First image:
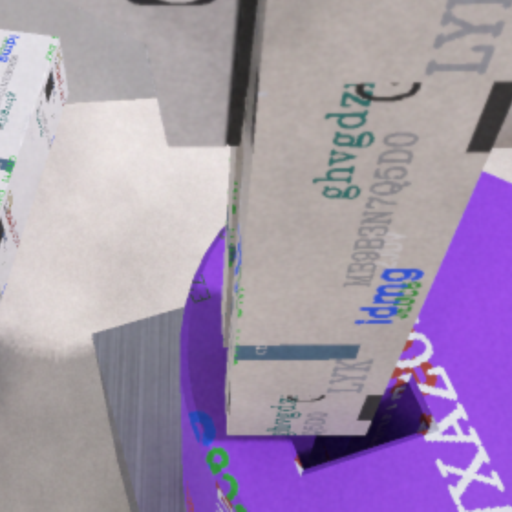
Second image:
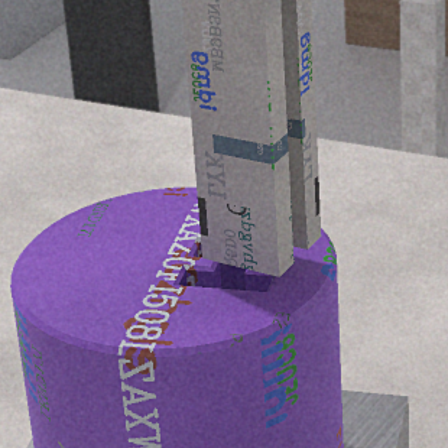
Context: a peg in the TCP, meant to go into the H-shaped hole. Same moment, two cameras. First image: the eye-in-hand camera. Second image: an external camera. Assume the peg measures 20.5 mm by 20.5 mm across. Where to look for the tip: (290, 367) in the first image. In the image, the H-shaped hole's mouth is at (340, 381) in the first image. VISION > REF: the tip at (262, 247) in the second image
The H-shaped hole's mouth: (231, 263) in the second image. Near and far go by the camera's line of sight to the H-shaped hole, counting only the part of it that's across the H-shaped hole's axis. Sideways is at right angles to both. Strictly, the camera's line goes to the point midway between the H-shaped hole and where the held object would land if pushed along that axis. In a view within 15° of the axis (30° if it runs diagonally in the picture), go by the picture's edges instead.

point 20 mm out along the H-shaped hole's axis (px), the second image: (226, 190)

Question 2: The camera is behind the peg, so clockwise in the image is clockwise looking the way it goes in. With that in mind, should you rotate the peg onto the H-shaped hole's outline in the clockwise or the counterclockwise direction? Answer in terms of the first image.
Rotate it in the counterclockwise direction.

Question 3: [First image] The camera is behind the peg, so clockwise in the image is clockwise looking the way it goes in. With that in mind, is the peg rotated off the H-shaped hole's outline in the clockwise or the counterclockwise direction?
It's rotated off in the clockwise direction.

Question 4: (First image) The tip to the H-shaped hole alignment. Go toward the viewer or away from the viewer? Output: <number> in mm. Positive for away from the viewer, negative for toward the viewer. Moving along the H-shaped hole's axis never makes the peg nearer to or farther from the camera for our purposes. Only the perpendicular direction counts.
+3.2

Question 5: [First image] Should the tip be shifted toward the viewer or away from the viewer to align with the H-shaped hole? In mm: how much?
away, 3.2 mm

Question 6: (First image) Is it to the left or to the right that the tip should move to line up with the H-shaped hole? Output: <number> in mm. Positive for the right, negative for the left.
+8.0
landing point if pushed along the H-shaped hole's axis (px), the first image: (286, 383)
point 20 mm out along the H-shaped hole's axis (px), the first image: (357, 330)
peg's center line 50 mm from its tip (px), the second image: (250, 52)
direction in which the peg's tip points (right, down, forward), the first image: [0.04, 0.63, 0.78]
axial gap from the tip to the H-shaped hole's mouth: 6.5 mm
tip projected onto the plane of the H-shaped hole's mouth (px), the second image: (263, 270)
